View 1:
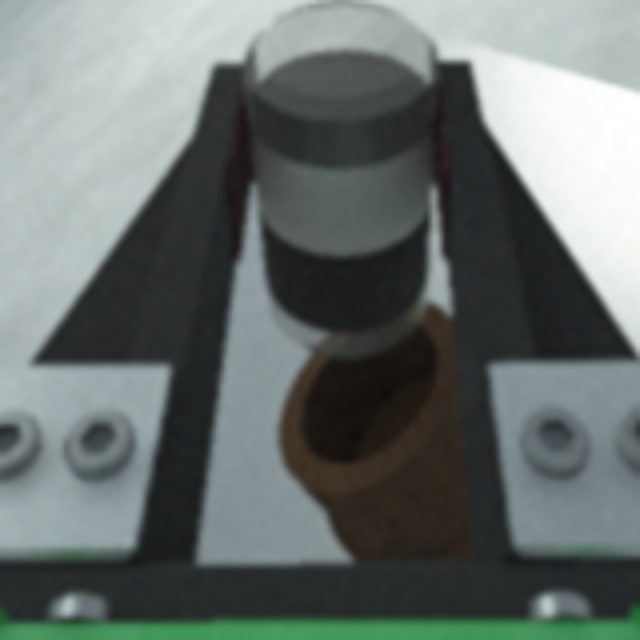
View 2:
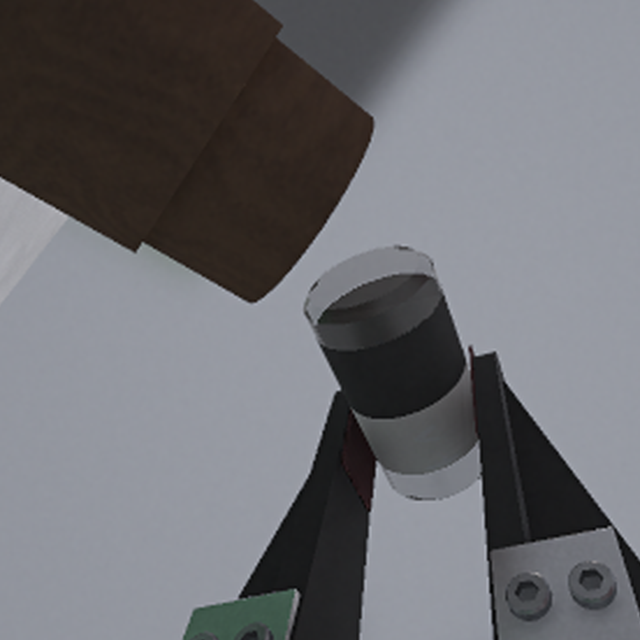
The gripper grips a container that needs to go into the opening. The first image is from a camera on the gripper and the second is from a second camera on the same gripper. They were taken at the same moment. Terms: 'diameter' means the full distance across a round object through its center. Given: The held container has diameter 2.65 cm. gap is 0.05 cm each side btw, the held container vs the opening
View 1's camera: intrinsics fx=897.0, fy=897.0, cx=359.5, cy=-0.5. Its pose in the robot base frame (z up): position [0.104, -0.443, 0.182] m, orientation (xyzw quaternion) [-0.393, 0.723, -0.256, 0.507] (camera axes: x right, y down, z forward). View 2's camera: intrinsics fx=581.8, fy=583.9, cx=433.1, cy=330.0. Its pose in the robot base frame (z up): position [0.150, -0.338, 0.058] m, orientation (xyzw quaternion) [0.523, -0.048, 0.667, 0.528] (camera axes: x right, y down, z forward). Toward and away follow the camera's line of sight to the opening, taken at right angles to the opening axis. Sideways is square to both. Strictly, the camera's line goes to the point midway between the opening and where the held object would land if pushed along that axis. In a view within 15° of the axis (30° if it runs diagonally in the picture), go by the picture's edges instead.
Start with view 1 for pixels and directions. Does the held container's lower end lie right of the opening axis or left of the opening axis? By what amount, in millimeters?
7.1 mm right
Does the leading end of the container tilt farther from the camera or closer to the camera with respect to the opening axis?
Farther
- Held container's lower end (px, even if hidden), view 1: (348, 295)
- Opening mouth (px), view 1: (367, 387)
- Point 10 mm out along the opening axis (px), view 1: (336, 350)
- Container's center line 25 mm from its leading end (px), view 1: (344, 185)
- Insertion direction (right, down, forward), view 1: [0.53, 0.77, 0.35]
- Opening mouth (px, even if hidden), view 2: (306, 208)
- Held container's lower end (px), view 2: (363, 275)
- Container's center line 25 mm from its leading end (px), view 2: (406, 376)
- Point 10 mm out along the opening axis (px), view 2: (354, 241)
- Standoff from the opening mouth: 16.7 mm
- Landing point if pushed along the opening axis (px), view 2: (288, 225)
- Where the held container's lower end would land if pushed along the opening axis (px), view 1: (399, 358)
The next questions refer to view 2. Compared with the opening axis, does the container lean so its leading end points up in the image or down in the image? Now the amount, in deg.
31 deg up
